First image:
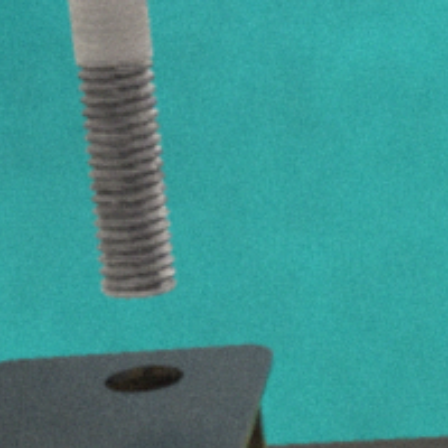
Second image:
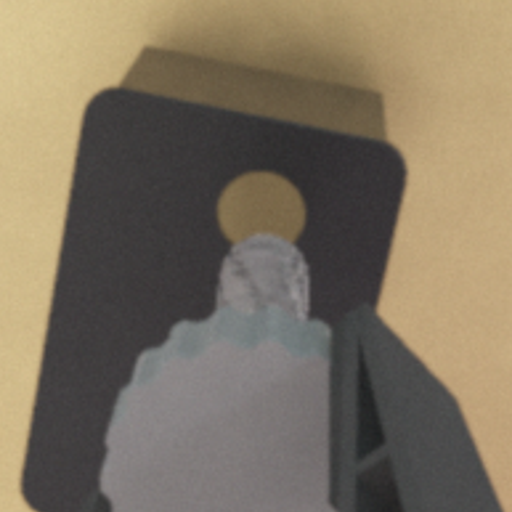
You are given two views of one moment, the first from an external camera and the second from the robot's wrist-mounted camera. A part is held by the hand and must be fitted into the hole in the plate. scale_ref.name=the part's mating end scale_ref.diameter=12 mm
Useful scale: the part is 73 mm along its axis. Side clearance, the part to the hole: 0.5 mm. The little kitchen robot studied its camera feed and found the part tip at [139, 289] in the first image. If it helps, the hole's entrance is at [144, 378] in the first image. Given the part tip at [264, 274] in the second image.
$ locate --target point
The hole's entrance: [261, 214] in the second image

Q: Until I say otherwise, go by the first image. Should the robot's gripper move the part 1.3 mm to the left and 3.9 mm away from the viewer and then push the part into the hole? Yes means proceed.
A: No. Tilt the part's tail end 3° toward the viewer, pivoting on its tip. Then make that move, and slide it straight in.
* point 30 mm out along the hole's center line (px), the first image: [117, 198]
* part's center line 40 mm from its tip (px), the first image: [111, 34]
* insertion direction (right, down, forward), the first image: [0.07, 0.90, 0.43]
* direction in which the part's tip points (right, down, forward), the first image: [0.05, 0.92, 0.38]
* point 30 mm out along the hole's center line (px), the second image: [248, 279]
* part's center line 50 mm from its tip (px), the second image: [255, 400]
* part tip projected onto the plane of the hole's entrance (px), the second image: [269, 239]
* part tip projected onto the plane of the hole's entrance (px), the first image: [153, 385]
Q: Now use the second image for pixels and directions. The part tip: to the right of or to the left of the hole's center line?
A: right
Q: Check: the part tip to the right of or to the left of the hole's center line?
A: right
